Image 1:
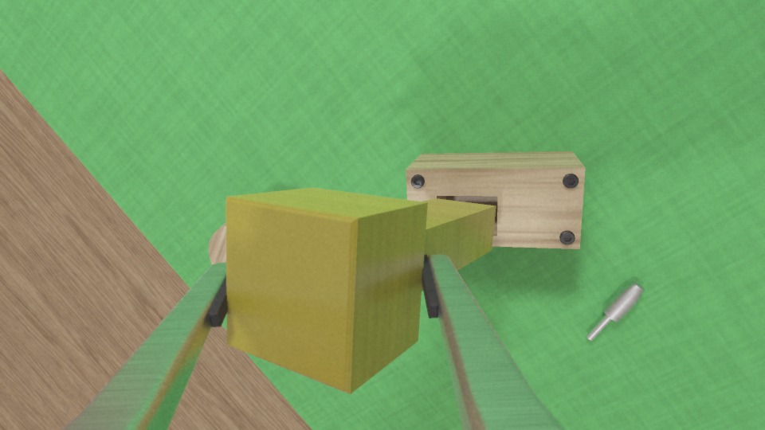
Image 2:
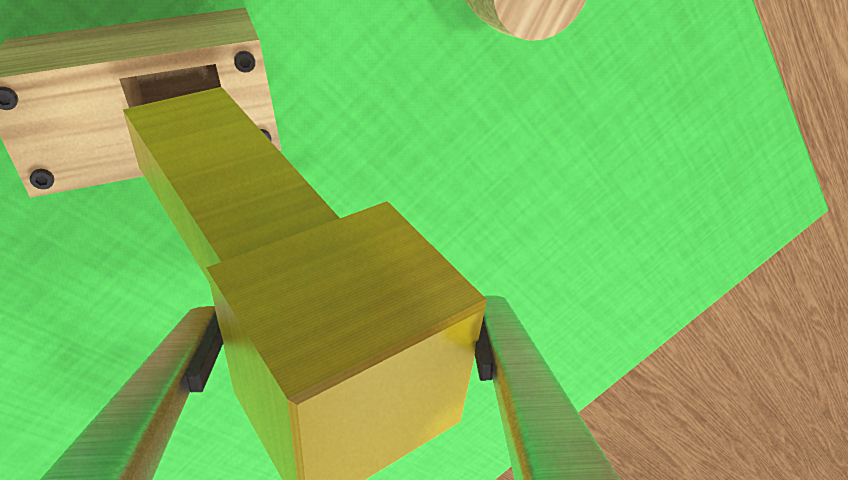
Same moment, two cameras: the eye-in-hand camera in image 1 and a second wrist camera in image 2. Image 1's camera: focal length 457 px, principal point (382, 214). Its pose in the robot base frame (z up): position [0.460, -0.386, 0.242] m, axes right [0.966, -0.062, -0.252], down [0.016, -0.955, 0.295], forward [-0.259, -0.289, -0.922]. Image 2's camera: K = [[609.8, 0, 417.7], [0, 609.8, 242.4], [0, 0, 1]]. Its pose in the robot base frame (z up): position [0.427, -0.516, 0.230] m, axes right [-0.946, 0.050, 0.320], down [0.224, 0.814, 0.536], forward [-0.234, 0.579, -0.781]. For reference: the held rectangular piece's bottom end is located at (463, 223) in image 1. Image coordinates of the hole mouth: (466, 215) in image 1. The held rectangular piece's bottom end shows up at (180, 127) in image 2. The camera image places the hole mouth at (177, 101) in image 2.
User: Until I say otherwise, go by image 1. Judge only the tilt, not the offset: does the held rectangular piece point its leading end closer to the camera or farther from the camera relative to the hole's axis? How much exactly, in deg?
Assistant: Farther, 5°

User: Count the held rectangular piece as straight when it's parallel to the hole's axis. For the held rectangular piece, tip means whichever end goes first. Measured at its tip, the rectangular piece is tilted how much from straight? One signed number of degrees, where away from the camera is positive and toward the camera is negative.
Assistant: +5°

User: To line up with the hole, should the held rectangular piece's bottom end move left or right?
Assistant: Right

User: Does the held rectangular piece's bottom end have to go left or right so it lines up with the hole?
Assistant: Right

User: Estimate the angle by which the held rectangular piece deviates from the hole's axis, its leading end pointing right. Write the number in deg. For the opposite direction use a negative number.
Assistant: 18

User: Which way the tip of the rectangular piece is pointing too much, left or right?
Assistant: It points too much to the right.

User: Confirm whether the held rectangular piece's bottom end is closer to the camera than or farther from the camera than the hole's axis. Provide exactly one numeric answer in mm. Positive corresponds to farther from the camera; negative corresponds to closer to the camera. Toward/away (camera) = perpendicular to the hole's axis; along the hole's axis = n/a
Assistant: -1

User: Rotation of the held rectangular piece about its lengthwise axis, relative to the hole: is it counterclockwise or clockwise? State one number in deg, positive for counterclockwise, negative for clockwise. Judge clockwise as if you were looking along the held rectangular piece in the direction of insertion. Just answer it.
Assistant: -3

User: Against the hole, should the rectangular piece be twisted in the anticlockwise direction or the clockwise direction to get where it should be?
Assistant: anticlockwise
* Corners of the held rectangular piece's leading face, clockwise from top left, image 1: (435, 198), (496, 205), (491, 250), (432, 239)
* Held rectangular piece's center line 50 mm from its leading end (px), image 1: (407, 244)
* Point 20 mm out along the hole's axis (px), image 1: (462, 230)
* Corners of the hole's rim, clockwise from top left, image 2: (118, 78), (215, 63), (230, 122), (139, 138)
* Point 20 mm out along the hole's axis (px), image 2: (178, 127)
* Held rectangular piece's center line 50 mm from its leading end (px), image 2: (254, 227)
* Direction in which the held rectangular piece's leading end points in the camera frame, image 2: [-0.57, -0.58, 0.58]
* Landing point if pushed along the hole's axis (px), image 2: (179, 106)
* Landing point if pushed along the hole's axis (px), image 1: (466, 212)
